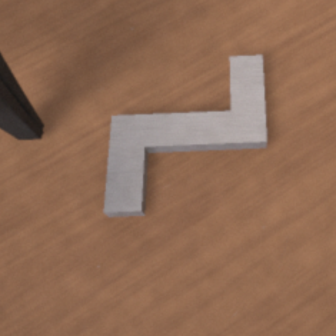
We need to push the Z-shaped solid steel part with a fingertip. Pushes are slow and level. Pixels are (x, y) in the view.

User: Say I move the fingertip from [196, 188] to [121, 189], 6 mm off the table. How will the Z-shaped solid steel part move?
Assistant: It slides, and turns clockwise by about 10° (seen from above).
